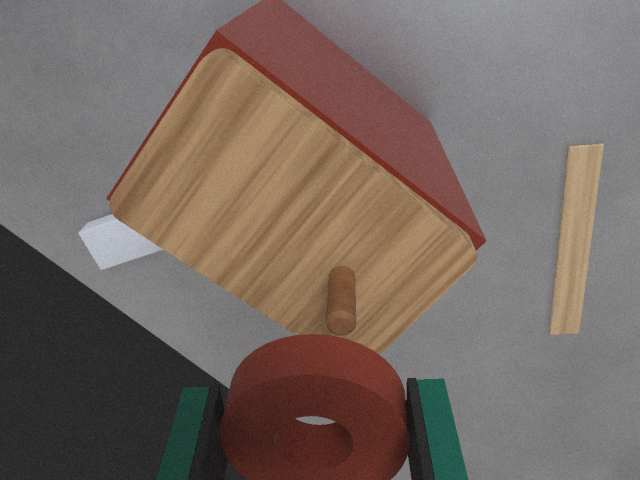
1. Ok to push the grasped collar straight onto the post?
Not yet. Tilt the grasped collar's rear end 5° closer to the camera, pivoting on its leading end. Shift the grasped collar 4.6 mm right. Then slide it straight on.
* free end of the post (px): x=341, y=326
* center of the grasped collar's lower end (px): x=317, y=399
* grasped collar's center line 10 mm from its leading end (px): x=314, y=440
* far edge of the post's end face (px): x=340, y=334
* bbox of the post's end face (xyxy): [330, 317, 351, 334]
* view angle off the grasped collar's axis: 48°
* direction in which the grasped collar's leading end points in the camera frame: [0.06, -0.53, 0.85]
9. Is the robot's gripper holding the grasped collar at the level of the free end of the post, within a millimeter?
no
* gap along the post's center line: 27.8 mm
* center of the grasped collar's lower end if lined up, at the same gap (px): x=339, y=405
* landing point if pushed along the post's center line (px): x=322, y=320
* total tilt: 5°
